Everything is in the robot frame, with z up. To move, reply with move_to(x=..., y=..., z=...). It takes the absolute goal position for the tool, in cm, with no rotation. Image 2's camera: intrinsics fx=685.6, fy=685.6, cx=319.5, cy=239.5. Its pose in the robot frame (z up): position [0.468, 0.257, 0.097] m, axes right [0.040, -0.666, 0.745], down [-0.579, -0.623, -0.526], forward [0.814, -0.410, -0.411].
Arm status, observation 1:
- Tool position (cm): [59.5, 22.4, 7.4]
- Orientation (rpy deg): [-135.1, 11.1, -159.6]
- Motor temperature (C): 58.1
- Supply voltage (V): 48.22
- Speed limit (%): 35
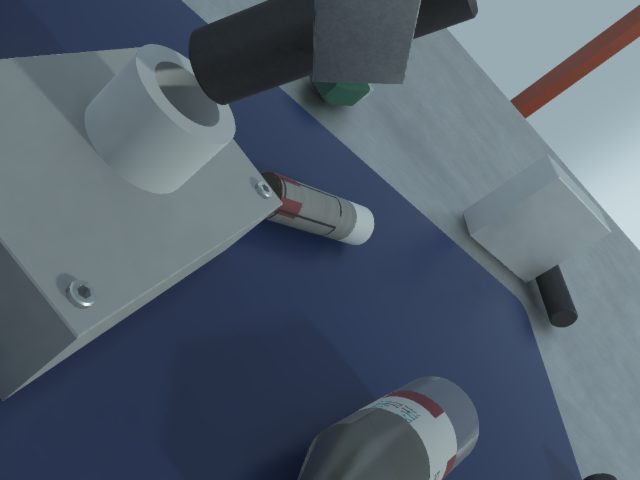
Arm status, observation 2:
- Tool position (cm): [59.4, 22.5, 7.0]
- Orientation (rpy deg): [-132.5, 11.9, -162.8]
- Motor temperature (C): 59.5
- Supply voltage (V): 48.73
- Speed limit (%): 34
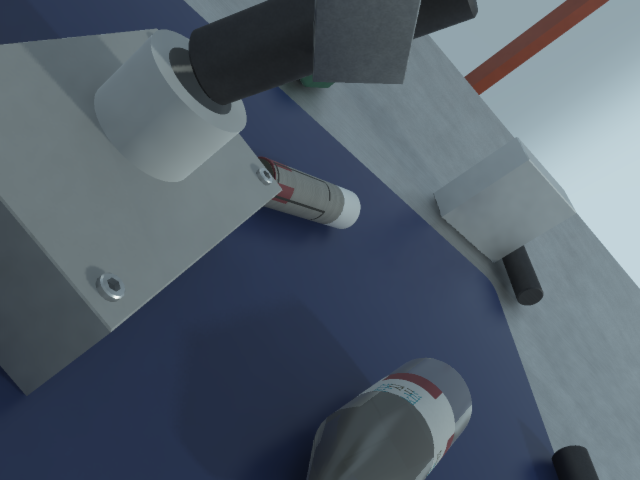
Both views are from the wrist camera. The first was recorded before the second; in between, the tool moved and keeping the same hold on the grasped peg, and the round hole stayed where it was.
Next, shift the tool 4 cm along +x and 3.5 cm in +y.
move_to(x=63.4, y=26.0, z=7.0)
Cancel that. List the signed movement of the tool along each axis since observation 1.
[-0.1, 0.1, -0.4]
